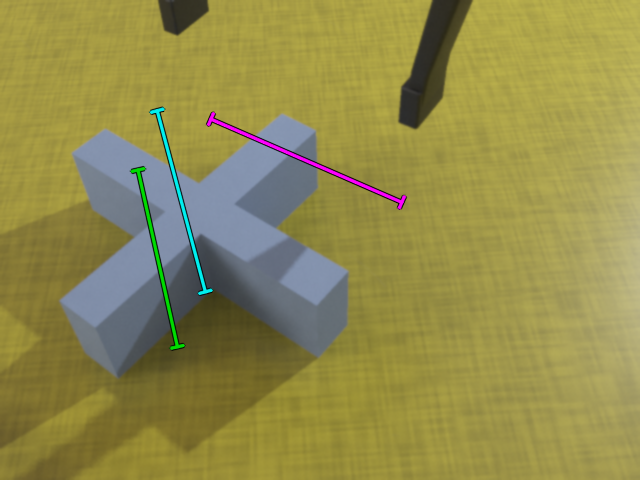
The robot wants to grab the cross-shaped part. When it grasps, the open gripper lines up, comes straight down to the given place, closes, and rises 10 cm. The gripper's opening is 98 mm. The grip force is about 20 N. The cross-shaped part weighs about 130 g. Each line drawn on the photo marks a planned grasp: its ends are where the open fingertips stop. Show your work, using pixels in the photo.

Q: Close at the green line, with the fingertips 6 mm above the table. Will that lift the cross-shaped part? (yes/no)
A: Open fingertips: [138, 169] and [177, 346]
Way in: clear.
The fingers overlap it by 28 mm from their tips.
Width at the pads: 89 mm
Once gripped, the pads press on it about 15° from head-on.
Weight: about 130 g
Center of mass: [206, 236], 24 mm horizontally from the middle of where it's gripped
The pads can hold that.
Answer: yes
